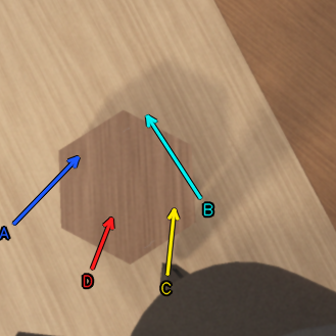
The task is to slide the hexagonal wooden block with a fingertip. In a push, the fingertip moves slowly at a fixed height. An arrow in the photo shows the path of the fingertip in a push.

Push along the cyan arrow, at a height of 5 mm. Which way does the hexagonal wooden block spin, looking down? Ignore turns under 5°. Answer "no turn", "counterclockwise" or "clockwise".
counterclockwise
